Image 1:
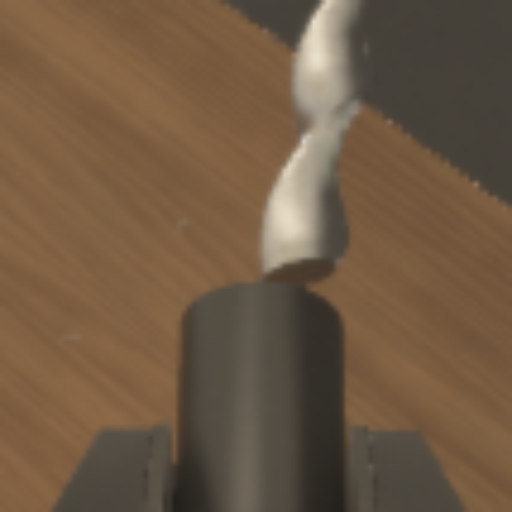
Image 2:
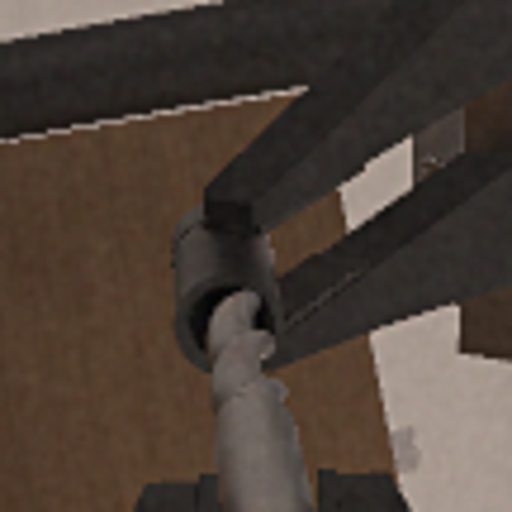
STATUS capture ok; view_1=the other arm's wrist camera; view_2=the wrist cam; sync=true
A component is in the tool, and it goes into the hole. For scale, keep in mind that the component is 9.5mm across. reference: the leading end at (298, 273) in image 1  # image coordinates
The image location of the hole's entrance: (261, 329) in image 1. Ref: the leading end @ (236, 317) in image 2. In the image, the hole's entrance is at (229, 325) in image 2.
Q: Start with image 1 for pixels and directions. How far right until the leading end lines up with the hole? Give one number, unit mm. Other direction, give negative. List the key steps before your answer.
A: Leading end at (298, 273), hole at (261, 329)
Gap along the axis ≈ 6.4 mm
Pushed straight in, it lands at (299, 324)
Its miss has a component of 37.3 px right
Scale that way ≈ 9.78 px/mm
Offset = 37.3 / 9.78 = 3.8 mm
So: -3.8

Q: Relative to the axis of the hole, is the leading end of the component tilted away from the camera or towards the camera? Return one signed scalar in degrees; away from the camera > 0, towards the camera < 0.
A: 0

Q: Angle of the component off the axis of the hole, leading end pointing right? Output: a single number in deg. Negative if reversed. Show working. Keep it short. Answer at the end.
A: Leading end at (298, 273)
30 mm back along its center line: (335, 68)
If it were straight, that would be at (298, 65)
The difference has a component of 37.4 px right
At about 8.71 px/mm, that's 37.4 / 8.71 = 4.3 mm
Its rear end leans asin(4.3 / 30) = 8° that way, so its leading end points left
So: -8

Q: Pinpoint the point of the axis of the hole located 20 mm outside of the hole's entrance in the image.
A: (263, 179)

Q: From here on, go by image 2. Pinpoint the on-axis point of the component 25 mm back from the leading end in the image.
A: (243, 362)

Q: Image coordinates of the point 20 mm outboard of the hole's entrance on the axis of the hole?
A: (235, 379)

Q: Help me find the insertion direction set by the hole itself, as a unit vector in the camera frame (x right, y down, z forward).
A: [-0.09, -0.52, 0.85]

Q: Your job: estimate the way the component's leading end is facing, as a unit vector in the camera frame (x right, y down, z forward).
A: [-0.08, -0.39, 0.92]

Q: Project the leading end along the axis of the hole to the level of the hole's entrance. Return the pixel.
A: (234, 301)

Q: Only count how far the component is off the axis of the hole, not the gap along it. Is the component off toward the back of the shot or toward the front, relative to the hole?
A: Toward the front

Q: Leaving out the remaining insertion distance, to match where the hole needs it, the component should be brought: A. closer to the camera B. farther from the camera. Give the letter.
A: B
